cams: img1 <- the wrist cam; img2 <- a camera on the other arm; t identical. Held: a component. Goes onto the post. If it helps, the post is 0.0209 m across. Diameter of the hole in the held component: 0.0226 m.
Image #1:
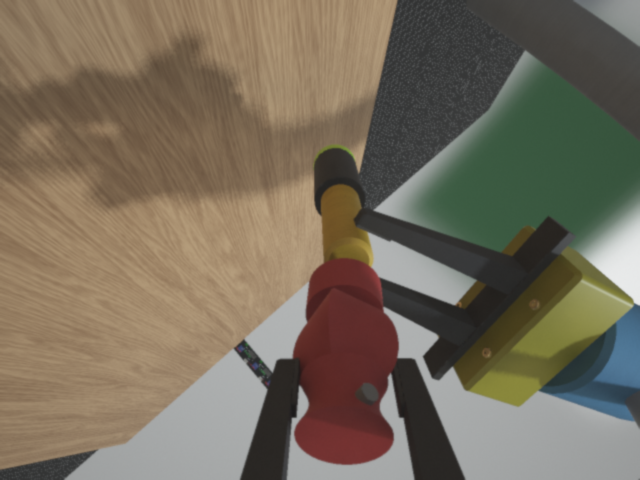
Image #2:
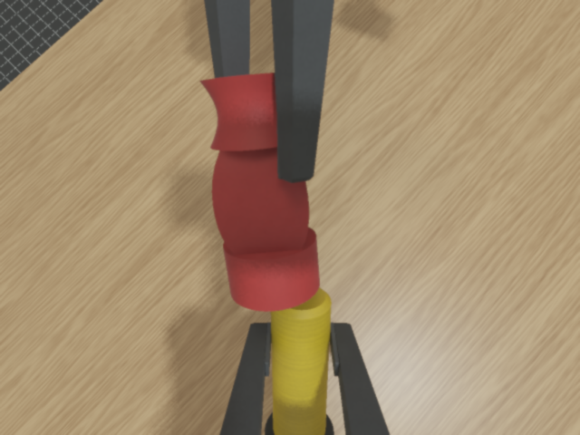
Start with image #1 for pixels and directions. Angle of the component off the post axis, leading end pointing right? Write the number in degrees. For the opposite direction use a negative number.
5
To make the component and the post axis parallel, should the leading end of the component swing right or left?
left
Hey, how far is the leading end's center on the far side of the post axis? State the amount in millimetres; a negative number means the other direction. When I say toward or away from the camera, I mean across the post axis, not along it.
8.4
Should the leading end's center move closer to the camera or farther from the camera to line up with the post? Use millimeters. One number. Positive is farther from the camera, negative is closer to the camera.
-8.4
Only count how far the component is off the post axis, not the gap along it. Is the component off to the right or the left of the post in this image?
The left
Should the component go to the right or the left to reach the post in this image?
The right
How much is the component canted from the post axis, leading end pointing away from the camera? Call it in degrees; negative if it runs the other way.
-3
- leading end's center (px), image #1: [344, 287]
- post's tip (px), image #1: [348, 262]
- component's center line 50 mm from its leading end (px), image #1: [344, 390]
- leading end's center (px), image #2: [275, 286]
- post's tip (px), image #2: [300, 295]
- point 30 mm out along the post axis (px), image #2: [302, 212]
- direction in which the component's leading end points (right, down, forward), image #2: [0.09, 0.94, 0.33]
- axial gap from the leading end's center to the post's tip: 5.3 mm
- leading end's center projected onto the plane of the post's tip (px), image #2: [275, 299]
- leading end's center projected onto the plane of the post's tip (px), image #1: [343, 279]
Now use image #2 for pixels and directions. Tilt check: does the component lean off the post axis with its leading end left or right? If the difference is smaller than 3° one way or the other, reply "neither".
right
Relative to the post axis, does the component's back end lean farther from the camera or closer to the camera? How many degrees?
farther, 2°
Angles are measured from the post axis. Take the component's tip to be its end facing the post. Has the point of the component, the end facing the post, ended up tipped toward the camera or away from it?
Toward the camera
